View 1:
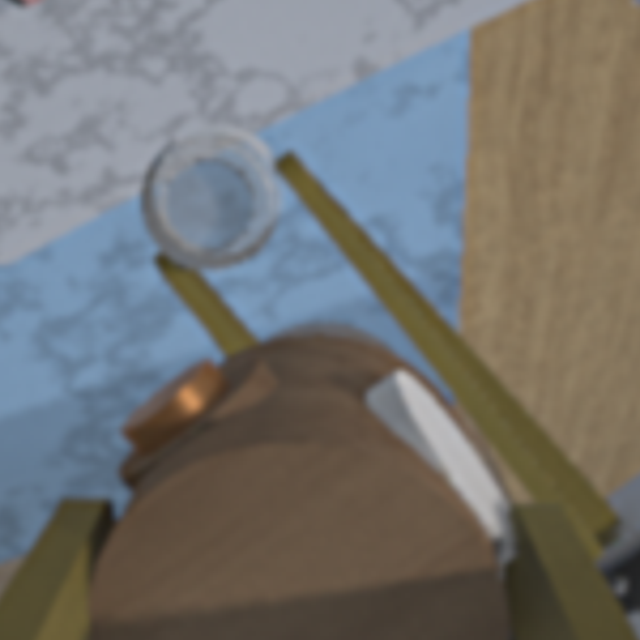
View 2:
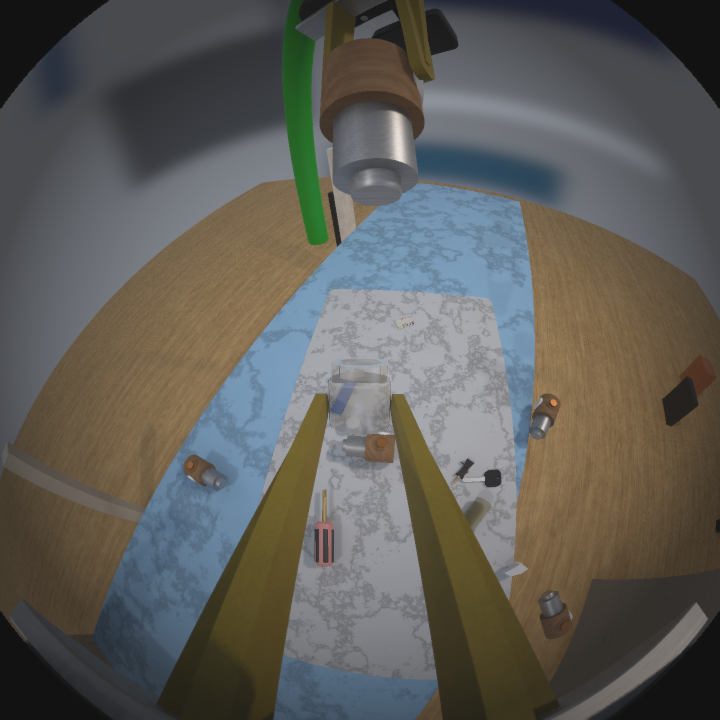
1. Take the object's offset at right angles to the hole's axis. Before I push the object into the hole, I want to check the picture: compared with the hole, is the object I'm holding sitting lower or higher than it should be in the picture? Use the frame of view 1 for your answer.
lower
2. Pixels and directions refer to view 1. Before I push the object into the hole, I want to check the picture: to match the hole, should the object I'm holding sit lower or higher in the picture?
higher
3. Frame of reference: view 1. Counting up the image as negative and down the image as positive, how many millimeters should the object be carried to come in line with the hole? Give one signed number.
-20.3 mm
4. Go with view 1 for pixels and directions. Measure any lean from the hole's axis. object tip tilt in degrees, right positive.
2
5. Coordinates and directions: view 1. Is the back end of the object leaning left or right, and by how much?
Left, 2°
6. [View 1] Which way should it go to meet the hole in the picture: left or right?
Left
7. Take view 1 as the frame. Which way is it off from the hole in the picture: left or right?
Right
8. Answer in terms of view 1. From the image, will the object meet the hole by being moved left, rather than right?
Yes
